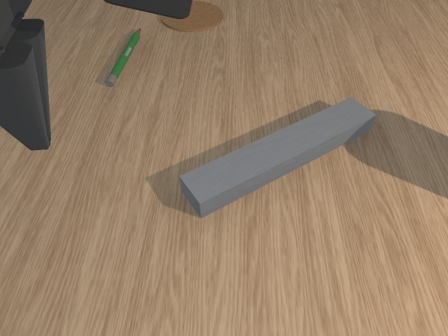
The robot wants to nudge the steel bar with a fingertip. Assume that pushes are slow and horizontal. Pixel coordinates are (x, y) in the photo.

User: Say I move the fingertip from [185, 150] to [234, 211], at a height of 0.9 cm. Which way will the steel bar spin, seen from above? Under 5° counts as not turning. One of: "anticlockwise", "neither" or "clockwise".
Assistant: anticlockwise

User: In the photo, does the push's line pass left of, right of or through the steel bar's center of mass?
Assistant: Left of it

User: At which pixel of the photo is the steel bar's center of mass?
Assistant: [284, 150]
